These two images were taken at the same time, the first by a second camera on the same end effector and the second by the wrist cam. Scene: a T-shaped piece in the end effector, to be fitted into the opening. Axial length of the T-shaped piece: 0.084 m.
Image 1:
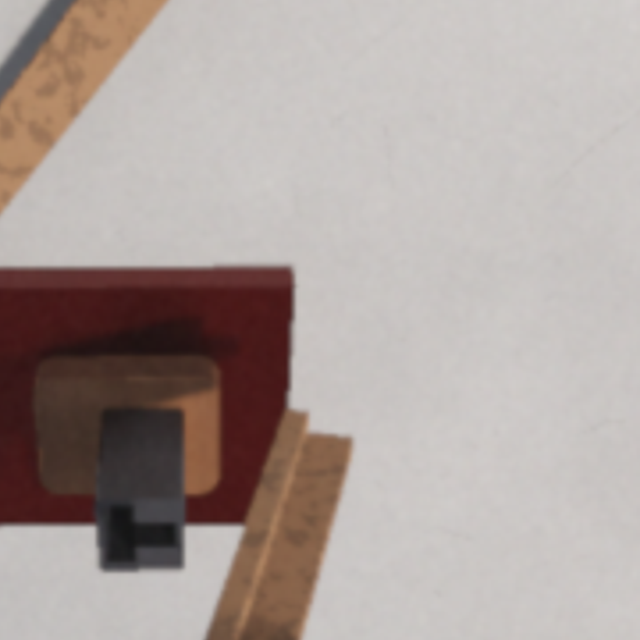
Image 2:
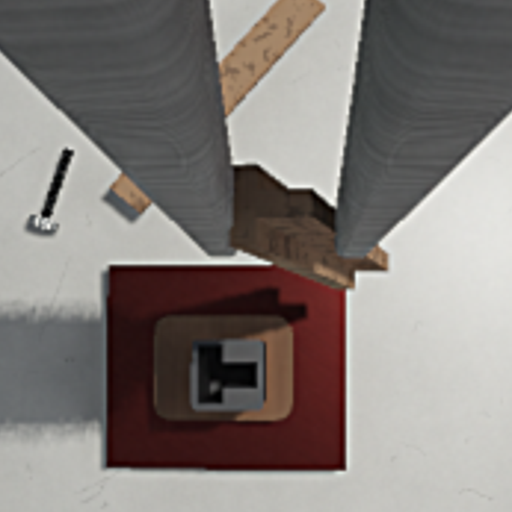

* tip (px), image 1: (319, 442)
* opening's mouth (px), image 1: (140, 536)
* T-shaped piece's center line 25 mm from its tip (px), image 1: (293, 523)
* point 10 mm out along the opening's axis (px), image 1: (139, 568)
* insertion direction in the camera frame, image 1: [0.00, -0.64, 0.77]
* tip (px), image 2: (363, 263)
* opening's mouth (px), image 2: (227, 375)
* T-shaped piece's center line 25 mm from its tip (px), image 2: (344, 251)
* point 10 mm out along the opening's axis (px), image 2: (224, 376)
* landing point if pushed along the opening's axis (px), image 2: (361, 266)
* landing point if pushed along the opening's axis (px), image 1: (315, 418)
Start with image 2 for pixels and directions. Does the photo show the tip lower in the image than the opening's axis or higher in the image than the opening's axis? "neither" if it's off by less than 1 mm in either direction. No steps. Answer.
higher
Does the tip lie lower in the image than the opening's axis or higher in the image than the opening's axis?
higher
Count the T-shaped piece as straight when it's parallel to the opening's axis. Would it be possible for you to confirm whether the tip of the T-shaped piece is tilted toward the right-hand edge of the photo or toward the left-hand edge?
It is tilted toward the right-hand edge.
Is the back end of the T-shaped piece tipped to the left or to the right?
left
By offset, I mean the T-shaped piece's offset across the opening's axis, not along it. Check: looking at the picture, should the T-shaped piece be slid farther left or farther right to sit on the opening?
Farther left
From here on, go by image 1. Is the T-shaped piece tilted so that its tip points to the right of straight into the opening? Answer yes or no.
yes
